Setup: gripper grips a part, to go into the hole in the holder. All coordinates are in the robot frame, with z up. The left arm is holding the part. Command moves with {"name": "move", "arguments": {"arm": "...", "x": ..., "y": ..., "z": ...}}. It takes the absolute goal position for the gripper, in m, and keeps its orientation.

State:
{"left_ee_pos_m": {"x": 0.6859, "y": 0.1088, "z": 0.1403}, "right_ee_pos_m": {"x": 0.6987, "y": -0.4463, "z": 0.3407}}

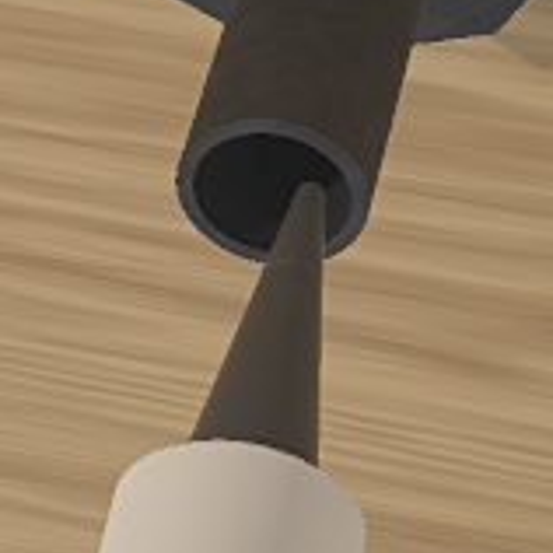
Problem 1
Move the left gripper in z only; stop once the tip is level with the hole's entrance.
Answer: {"name": "move", "arguments": {"arm": "left", "x": 0.6859, "y": 0.1088, "z": 0.1375}}
